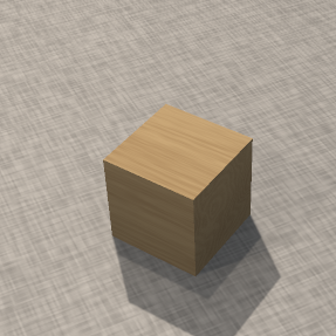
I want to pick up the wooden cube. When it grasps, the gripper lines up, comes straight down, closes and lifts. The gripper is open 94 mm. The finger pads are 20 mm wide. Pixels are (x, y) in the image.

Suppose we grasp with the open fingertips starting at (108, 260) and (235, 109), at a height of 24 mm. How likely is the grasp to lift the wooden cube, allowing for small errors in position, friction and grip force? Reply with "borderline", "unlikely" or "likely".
likely
